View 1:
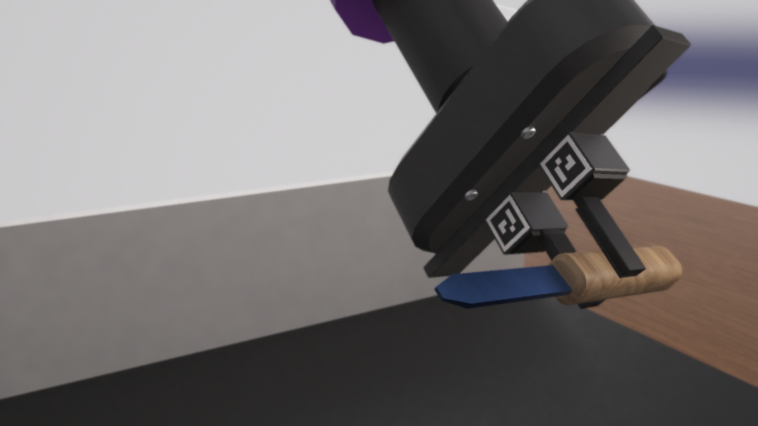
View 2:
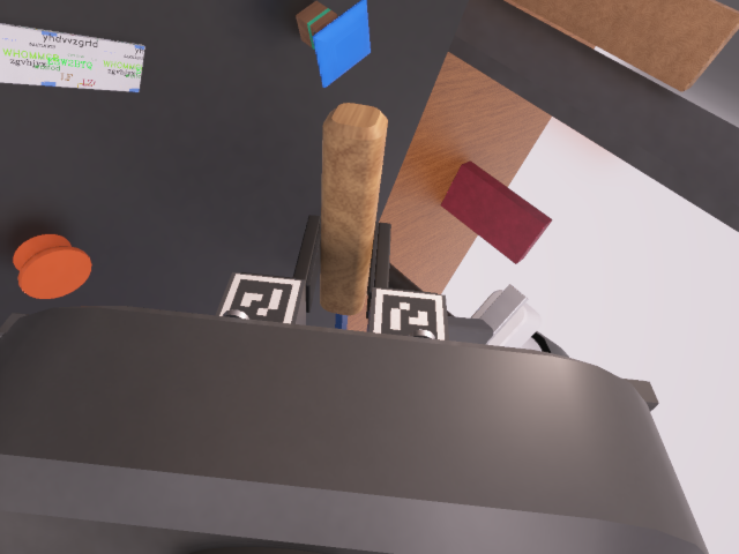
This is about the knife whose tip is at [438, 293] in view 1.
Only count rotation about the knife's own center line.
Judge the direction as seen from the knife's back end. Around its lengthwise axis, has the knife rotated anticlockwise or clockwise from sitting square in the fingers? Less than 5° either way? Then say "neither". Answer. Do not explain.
Clockwise
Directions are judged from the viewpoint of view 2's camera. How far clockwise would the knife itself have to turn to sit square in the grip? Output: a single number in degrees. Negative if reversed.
-8
